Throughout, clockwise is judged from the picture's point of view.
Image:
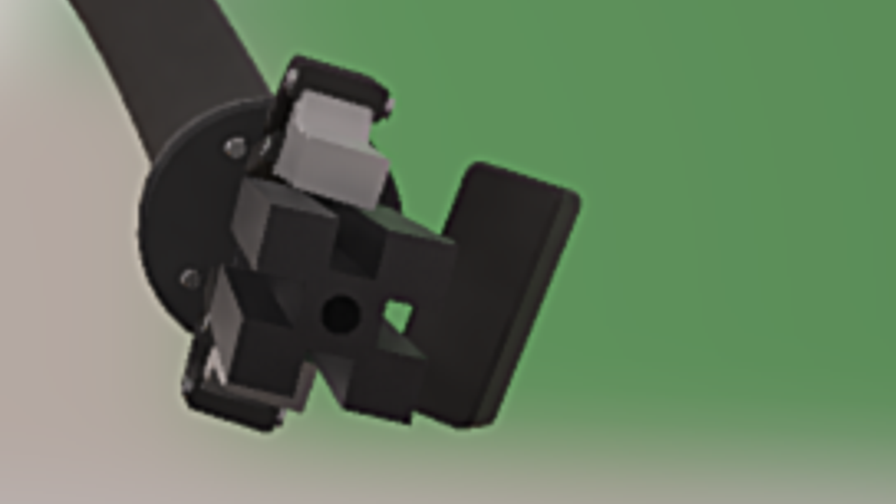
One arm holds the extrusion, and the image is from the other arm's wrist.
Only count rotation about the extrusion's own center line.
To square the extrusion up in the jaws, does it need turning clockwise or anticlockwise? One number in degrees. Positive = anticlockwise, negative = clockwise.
-5
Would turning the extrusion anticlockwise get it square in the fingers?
no
